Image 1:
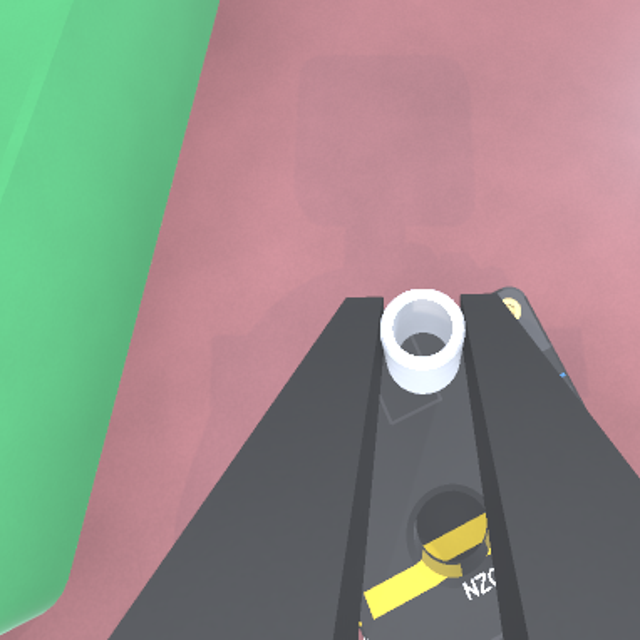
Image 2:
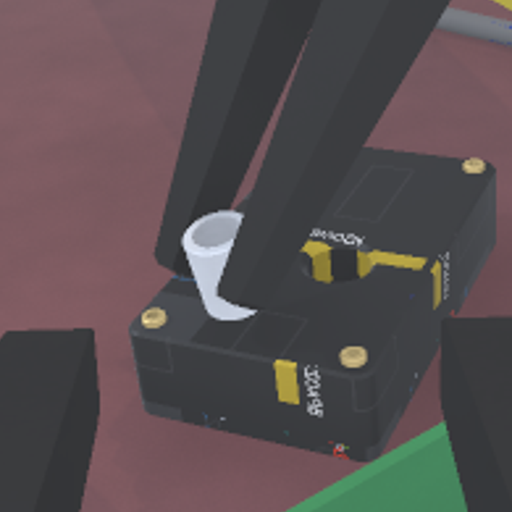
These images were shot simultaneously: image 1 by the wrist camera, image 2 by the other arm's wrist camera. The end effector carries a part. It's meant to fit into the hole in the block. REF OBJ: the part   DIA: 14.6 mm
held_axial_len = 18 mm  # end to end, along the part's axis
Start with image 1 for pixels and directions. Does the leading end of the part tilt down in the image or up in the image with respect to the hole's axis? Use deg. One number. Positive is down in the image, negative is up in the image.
10
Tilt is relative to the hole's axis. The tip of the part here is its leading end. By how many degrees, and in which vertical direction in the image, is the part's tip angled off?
10° down
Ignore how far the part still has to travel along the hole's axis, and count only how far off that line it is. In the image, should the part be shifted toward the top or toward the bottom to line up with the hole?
Toward the bottom
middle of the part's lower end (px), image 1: (423, 357)
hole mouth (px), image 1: (452, 534)
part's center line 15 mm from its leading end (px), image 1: (422, 333)
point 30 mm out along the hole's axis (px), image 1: (458, 578)
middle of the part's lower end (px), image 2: (238, 297)
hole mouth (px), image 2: (338, 260)
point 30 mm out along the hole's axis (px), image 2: (329, 148)
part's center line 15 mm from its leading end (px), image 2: (220, 243)
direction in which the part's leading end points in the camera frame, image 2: [0.22, 0.79, 0.58]
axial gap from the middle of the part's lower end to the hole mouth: 9 mm
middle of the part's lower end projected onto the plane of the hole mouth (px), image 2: (243, 332)
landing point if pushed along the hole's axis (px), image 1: (424, 361)
